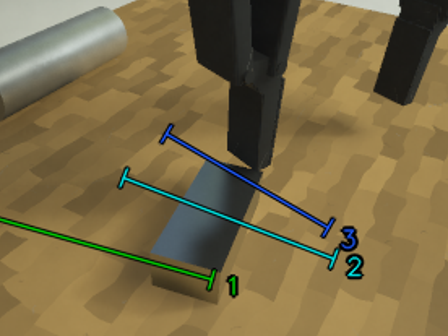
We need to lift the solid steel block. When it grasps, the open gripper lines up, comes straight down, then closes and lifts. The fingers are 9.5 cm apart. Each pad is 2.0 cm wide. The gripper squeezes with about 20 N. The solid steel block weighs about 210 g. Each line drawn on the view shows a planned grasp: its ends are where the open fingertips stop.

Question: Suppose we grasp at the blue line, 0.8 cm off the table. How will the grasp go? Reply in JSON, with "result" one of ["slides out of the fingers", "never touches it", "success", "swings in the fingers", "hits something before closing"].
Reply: {"result": "slides out of the fingers"}
